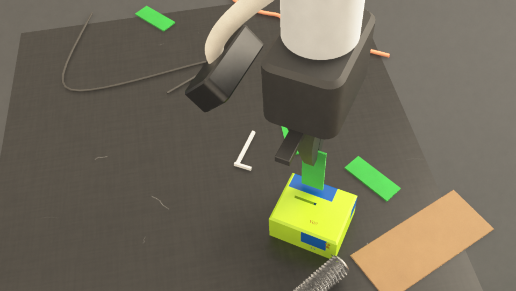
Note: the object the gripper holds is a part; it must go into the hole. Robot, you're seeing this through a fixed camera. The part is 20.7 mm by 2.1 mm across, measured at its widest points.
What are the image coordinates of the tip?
(312, 186)
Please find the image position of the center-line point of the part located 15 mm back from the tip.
(312, 176)
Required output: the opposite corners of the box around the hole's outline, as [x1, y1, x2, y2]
[293, 195, 316, 205]
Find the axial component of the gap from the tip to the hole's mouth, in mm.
2.9
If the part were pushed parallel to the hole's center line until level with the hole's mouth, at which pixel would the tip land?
(312, 187)
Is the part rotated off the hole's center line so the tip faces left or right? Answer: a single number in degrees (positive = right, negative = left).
0
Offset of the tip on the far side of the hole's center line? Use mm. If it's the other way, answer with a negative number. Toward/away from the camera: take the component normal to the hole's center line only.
14.0
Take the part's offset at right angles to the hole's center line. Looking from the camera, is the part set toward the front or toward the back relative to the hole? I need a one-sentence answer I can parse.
It is set toward the back.
